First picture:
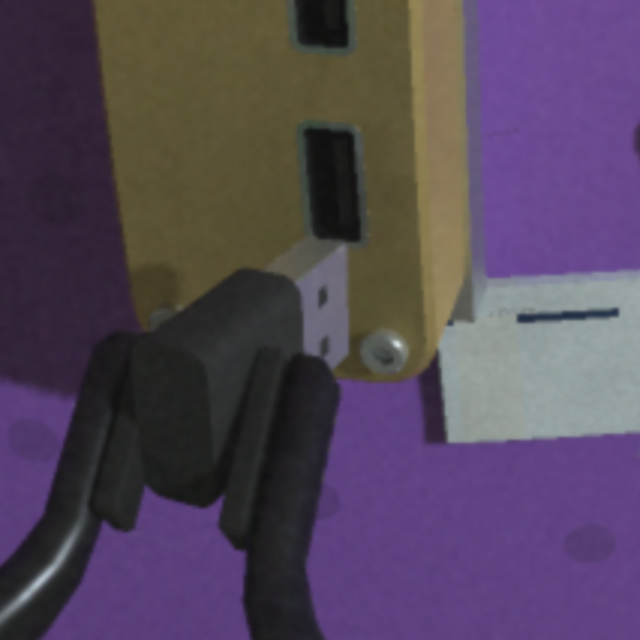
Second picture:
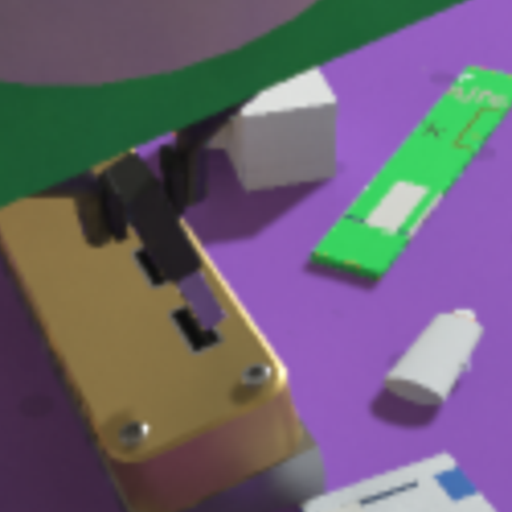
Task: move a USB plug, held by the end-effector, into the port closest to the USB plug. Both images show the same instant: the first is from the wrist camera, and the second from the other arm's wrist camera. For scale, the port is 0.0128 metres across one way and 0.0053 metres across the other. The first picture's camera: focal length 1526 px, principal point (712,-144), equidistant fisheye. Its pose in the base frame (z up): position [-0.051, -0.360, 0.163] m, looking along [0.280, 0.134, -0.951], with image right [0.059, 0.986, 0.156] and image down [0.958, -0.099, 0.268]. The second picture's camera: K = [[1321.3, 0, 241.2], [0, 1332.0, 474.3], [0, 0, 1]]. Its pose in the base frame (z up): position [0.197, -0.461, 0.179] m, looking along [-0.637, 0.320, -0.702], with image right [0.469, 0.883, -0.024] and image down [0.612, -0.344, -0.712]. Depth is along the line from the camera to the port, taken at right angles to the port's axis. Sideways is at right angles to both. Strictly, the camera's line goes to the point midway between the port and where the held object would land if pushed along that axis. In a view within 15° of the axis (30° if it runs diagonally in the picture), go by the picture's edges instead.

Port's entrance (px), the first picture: (332,185)
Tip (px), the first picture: (327,295)
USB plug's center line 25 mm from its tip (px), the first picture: (200,403)
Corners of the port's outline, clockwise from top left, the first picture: (303,126), (354,131), (361,242), (312,238)
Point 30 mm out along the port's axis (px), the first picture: (236,348)
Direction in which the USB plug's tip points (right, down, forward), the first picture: [0.20, -0.11, 0.97]
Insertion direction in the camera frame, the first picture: [0.05, -0.26, 0.96]
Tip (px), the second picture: (205,309)
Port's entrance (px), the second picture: (195,327)
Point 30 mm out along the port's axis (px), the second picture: (152,198)
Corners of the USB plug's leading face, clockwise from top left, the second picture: (184,301), (205,288), (227,318), (205,332)
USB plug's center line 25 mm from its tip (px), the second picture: (141,199)
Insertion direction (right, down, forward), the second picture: [0.22, 0.64, 0.74]
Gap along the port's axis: 9.1 mm
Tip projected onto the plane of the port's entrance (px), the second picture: (217,346)
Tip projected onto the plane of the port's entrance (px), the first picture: (351,249)
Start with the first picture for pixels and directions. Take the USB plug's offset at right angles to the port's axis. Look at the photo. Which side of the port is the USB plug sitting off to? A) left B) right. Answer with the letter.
B
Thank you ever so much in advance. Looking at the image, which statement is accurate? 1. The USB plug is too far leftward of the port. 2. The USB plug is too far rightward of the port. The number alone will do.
2
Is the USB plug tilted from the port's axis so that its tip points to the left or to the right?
Right
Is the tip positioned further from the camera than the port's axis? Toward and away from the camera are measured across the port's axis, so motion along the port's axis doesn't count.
Yes
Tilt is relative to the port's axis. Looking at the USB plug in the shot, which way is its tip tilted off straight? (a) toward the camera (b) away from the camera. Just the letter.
b
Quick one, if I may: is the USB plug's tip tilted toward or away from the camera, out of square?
Away
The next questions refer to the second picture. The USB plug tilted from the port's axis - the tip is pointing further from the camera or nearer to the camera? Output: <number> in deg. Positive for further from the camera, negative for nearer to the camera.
-7
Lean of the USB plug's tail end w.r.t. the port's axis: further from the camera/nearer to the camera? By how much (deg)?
Further, 7°
